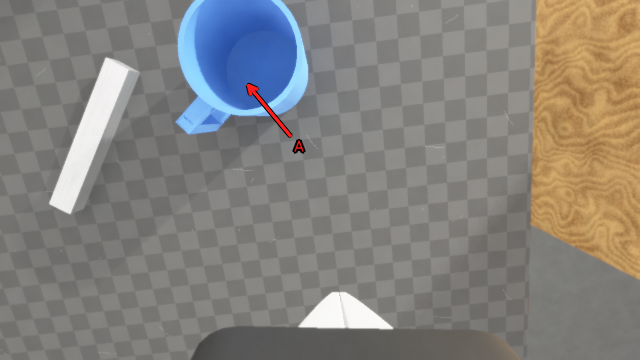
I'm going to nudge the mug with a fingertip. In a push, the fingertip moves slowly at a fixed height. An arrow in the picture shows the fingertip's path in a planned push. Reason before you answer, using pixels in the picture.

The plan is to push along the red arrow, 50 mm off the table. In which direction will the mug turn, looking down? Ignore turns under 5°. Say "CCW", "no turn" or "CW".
Center of mass: (252, 71)
Path: (290, 135) to (248, 85)
Looking along the push, its line passes 8 mm left of the center of mass.
Pushing on the left turns it clockwise.
Answer: CW
